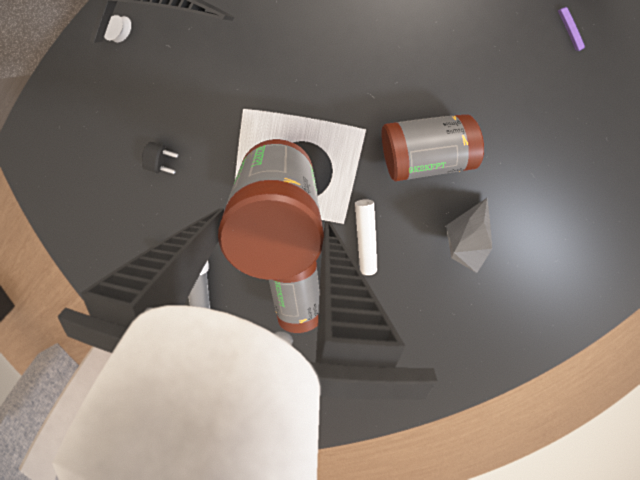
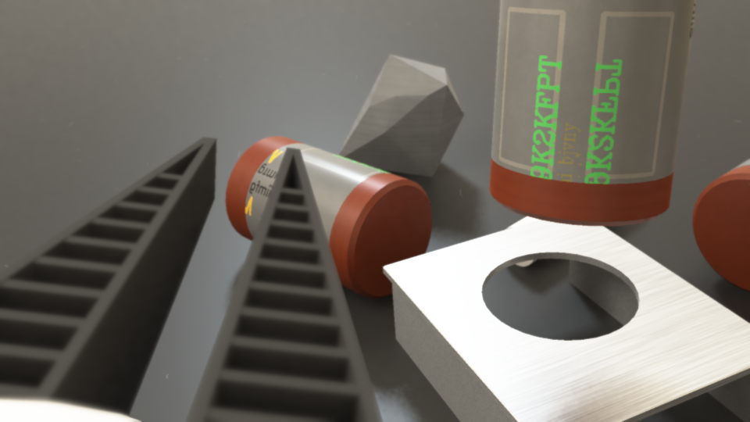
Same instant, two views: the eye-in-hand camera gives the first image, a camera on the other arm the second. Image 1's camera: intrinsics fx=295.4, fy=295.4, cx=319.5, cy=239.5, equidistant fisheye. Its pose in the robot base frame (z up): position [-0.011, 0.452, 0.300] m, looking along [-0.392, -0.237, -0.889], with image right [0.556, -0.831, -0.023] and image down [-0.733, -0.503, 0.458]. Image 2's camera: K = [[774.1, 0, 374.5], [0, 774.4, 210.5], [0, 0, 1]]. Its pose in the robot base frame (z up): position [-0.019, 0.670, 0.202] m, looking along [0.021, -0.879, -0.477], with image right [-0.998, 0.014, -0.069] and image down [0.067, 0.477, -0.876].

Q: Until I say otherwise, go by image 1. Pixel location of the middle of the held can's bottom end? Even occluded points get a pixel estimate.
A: [276, 172]

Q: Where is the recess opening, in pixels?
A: [302, 171]

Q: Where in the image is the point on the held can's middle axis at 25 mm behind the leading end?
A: [275, 187]

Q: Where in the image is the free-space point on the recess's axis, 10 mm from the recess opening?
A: [301, 174]

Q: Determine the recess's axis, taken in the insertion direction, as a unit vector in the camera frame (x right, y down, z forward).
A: [0.02, -0.46, 0.89]

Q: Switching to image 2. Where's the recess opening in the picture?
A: [558, 292]

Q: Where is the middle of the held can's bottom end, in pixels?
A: [576, 200]

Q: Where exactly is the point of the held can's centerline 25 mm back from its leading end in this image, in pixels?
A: [584, 122]

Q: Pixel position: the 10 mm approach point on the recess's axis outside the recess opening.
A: [560, 269]

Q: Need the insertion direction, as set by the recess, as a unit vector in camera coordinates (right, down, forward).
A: [0.07, 0.88, 0.48]

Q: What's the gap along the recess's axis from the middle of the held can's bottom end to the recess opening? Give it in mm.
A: 48.5 mm

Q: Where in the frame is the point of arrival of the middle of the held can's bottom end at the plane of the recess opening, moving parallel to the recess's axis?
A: [568, 323]

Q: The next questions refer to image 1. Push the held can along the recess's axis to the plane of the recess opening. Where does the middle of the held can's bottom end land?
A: [285, 159]

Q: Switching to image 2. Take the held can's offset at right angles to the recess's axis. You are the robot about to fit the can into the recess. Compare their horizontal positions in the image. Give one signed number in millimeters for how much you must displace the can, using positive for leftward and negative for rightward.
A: +4.1 mm

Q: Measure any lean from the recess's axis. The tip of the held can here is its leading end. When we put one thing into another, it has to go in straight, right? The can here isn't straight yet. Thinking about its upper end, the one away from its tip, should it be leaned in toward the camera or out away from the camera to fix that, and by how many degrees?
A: In toward the camera, 12 degrees.

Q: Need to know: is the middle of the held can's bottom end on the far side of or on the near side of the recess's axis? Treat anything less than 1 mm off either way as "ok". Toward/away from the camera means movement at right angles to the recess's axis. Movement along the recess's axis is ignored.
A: near side

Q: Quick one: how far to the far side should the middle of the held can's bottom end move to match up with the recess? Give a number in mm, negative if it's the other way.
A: +18.6
